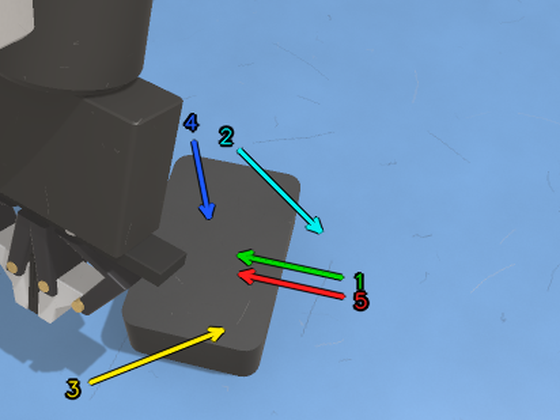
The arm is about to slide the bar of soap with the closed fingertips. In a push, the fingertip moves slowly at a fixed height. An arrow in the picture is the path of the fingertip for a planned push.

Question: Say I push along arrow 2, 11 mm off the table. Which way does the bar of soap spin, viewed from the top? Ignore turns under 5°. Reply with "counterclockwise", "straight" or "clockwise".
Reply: clockwise
